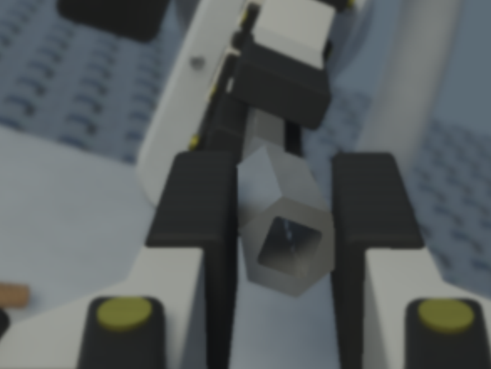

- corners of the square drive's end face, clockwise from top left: (253, 135), (285, 148), (271, 177), (240, 165)
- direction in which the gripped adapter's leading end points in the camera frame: [-0.10, -0.11, 0.99]
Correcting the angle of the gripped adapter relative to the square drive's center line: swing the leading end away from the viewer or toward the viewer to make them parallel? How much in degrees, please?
7° toward
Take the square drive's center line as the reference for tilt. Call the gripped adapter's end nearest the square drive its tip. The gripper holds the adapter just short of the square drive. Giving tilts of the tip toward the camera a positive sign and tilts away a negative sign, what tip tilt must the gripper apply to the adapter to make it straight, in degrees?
+7°
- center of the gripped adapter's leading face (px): (270, 185)
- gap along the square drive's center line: 22 mm
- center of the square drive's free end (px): (262, 156)
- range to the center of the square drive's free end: 15.2 cm
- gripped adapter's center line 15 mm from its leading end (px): (280, 219)
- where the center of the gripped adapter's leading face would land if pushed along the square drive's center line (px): (272, 135)
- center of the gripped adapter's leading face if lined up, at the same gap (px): (259, 210)
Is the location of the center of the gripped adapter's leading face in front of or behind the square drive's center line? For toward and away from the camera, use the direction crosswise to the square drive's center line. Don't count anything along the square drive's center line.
in front
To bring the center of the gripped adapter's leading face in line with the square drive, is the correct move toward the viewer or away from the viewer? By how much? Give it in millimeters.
4 mm away
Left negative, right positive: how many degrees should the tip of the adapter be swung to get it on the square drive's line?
6°
